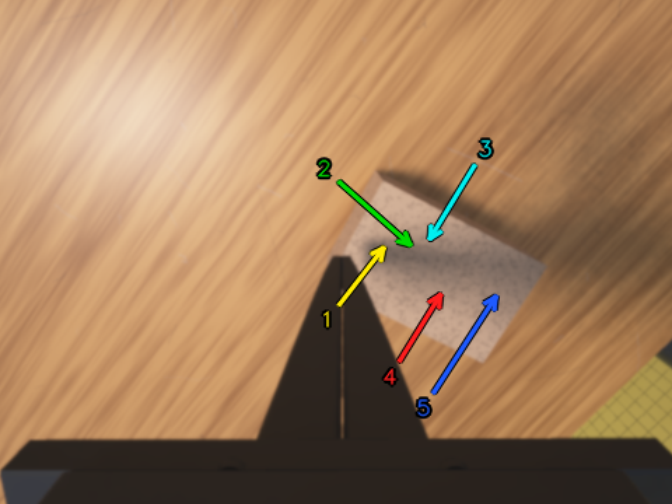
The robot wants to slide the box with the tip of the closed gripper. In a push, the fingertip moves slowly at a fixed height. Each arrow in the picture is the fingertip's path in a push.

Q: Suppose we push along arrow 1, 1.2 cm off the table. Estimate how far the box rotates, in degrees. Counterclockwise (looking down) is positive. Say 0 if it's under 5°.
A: -23
